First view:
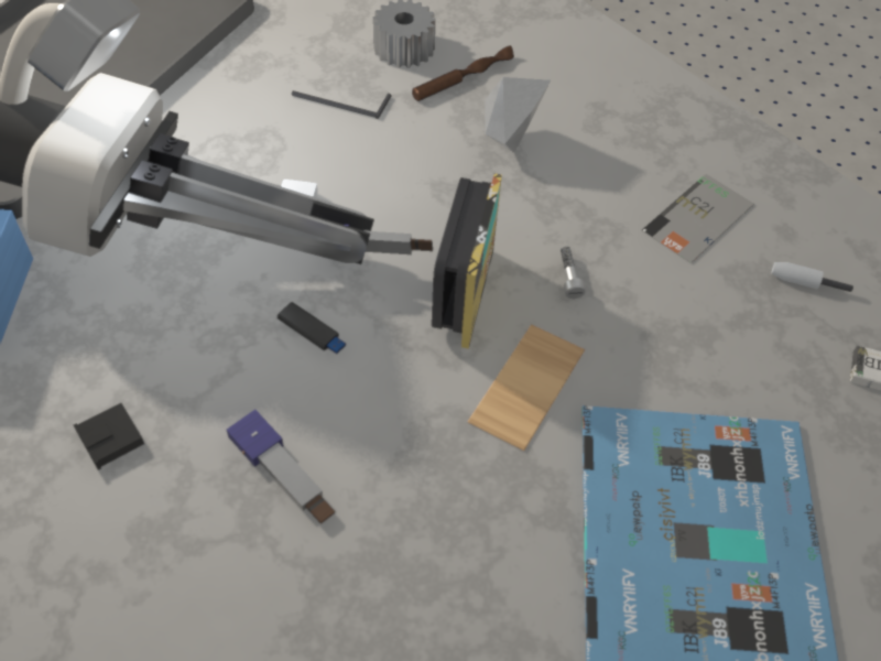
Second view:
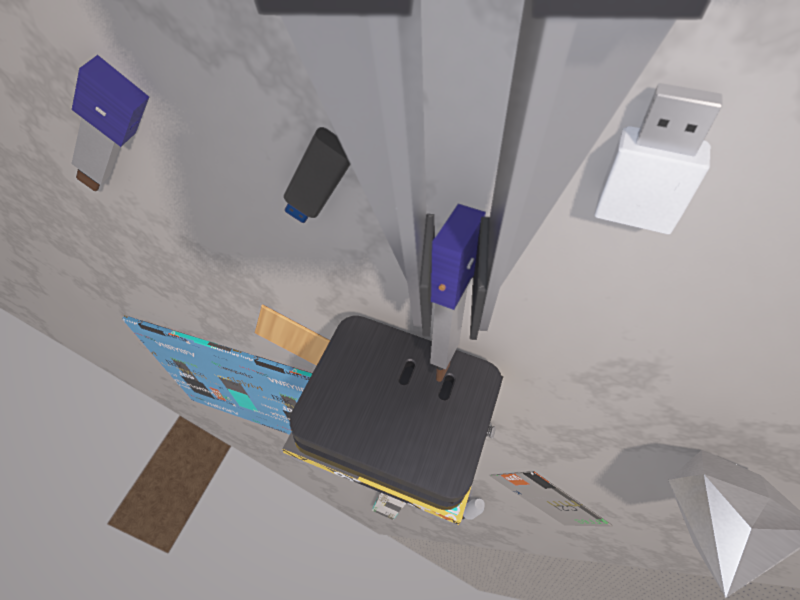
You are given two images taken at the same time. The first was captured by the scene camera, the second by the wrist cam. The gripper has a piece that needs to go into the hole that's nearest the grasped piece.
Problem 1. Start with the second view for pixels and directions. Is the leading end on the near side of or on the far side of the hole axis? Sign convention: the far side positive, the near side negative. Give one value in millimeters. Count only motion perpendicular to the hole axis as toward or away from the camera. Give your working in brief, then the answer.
The second view: leading end at (442, 371), hole at (446, 386)
The first view: leading end at (432, 245), hole at (451, 245)
Let g be the gap along the axis, d the offset away from the second view's camera, and s the offset to the right in the second view
s ≈ -2.9 mm
In the second view it looks 4.5 mm out along the axis: 0.45 g + 0.89 d + 0.01 s = 4.5
In the first view it looks 10.0 mm out along the axis: 0.99 g - 0.08 d - 0.08 s = 10.0
Solving: g = 9.9 mm, d = 0.1 mm
=> +0.1
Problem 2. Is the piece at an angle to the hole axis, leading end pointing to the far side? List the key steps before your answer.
If it were straight, the piece would be seen about 28° from end-on
It's seen about 33° from end-on
Its tail end leans 33 - 28 = 5° to the far side, so its leading end points to the near side
=> no
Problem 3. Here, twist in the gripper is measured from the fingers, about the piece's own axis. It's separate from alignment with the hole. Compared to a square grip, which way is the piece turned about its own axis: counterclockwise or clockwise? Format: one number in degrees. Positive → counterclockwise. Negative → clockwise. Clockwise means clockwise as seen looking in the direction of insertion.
-20
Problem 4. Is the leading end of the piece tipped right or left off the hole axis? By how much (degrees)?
right, 5°
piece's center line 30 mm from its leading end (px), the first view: (378, 242)
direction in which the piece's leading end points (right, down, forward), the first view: [0.99, 0.07, -0.12]
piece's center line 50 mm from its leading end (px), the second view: (454, 274)
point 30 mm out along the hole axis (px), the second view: (459, 346)
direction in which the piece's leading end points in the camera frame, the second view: [0.00, 0.66, 0.76]
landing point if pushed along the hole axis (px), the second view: (439, 383)
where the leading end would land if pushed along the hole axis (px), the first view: (450, 249)
